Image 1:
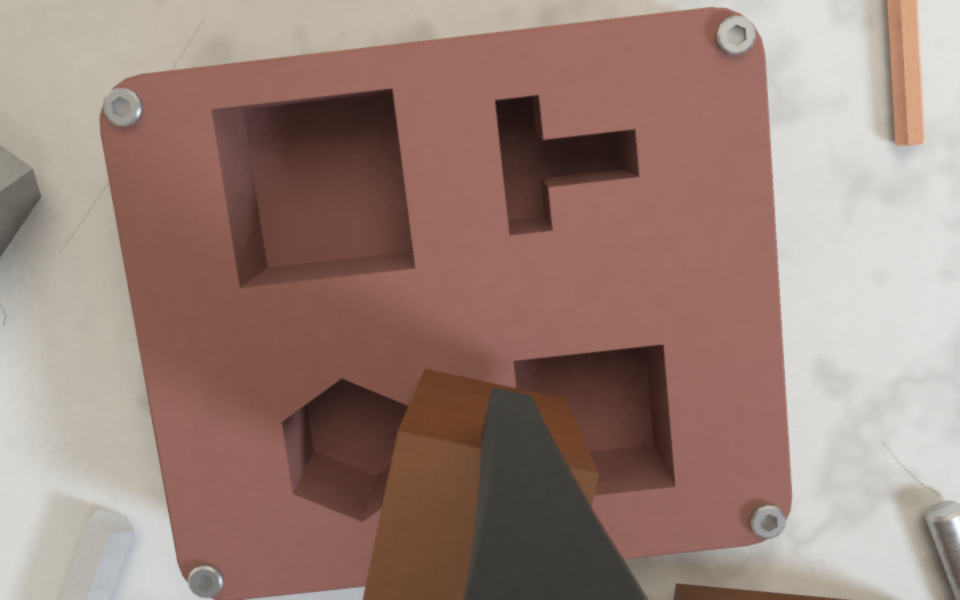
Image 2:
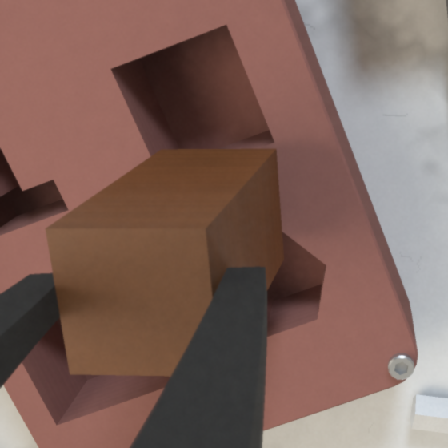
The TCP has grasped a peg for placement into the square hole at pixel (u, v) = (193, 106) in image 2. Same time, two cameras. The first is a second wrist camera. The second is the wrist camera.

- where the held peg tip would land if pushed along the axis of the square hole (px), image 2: (230, 194)
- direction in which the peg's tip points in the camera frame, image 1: [0.01, -0.07, 1.00]
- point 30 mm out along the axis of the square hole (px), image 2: (164, 128)

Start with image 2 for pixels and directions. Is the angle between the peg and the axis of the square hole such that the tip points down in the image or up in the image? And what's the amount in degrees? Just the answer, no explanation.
up, 2 degrees

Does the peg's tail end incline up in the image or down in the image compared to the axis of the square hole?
down
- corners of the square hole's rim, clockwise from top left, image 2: (110, 68), (226, 24), (274, 142), (163, 183)
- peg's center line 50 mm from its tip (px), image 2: (146, 291)

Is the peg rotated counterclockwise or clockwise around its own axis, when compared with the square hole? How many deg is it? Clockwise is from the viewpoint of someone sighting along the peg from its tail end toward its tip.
clockwise, 19 degrees

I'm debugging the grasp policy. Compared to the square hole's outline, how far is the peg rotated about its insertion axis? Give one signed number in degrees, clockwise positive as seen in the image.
19°
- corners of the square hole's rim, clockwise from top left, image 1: (513, 360), (663, 344), (675, 486), (529, 502)
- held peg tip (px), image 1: (480, 453)
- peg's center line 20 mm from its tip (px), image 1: (479, 480)

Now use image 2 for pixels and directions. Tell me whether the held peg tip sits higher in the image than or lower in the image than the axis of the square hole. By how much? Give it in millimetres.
lower, 21 mm

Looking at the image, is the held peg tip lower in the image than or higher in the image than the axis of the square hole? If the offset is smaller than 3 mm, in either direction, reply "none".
lower
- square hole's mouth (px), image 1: (595, 424)
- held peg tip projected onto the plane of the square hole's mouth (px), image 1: (480, 435)
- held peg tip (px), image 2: (223, 205)
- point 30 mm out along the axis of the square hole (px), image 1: (615, 480)

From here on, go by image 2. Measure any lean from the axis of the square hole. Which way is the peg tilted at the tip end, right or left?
Right

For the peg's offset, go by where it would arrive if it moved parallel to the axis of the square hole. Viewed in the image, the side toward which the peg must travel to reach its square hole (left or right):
Left

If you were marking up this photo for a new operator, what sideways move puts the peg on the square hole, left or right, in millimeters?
Left, 7 mm

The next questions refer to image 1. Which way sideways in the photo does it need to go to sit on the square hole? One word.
right
